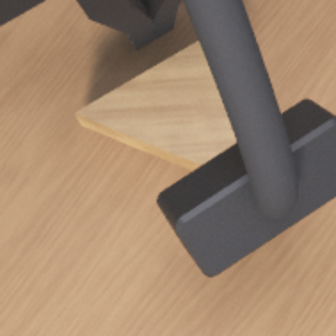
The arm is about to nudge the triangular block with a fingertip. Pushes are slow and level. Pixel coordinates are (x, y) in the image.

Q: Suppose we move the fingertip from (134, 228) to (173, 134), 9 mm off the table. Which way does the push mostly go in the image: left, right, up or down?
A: up

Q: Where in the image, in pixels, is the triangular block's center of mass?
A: (181, 112)

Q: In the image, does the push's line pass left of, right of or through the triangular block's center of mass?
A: Through it

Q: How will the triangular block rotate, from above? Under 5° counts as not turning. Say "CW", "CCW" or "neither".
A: neither
